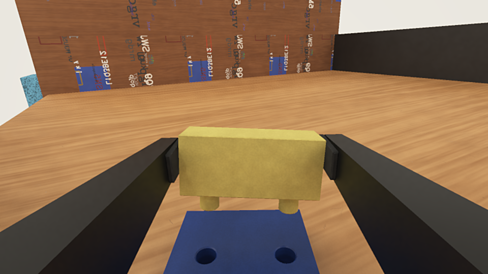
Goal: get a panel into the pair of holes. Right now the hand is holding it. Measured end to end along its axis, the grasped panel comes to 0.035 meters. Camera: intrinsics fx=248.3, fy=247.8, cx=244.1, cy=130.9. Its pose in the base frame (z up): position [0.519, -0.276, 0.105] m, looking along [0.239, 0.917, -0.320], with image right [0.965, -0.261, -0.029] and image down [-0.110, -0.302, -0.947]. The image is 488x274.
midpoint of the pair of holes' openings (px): (245, 254)
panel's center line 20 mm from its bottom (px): (250, 166)
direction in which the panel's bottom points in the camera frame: [-0.03, 0.98, 0.21]
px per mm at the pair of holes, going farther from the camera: 1.8
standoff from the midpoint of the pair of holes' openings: 19.1 mm
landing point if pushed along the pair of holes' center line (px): (249, 241)
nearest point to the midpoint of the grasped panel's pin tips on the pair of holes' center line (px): (244, 219)

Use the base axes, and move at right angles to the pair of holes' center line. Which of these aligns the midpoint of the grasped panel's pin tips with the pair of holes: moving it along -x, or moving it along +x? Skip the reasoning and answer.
-x

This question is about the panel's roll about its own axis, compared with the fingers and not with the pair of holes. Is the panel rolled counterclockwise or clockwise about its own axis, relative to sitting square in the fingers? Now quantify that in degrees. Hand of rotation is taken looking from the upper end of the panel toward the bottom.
0°

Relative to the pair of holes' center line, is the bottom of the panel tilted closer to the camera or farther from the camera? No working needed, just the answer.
closer

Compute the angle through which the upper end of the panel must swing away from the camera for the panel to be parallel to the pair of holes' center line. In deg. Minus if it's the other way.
-6

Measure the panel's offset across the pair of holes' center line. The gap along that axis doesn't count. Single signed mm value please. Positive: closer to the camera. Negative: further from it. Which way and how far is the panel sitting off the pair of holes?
-7.6

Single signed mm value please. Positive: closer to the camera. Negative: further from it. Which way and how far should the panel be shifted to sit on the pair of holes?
7.6

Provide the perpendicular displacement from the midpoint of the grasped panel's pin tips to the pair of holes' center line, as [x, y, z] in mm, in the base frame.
[-3.9, -6.9, 0.0]

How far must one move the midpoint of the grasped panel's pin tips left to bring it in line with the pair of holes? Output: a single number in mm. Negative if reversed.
2.1

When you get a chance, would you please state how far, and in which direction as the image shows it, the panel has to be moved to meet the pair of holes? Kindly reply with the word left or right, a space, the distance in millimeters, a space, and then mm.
left 2.1 mm

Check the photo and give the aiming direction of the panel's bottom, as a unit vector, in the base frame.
[-0.09, -0.09, -0.99]

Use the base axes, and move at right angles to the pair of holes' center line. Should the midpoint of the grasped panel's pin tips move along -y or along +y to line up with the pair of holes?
-y

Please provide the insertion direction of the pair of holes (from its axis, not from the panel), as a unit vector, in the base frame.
[0.00, 0.00, -1.00]
